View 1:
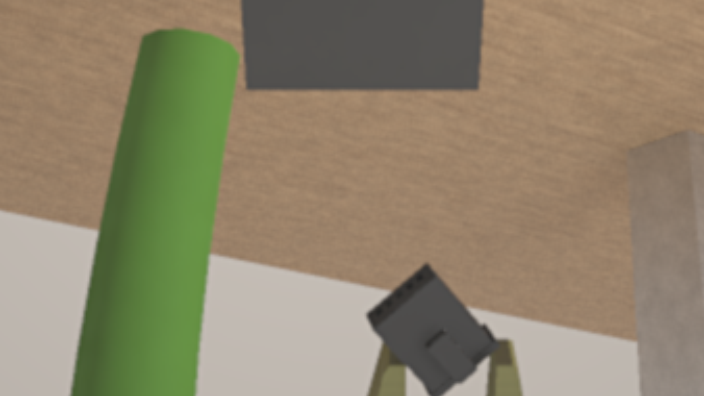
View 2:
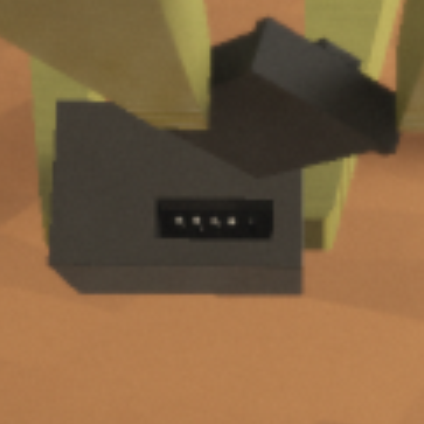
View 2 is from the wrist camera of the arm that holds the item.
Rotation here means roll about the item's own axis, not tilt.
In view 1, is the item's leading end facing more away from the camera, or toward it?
Toward

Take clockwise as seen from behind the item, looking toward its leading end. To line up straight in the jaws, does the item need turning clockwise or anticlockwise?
Anticlockwise

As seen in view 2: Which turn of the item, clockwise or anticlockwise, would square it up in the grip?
Anticlockwise

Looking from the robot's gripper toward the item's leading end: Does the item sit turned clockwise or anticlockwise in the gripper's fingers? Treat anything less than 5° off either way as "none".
Clockwise
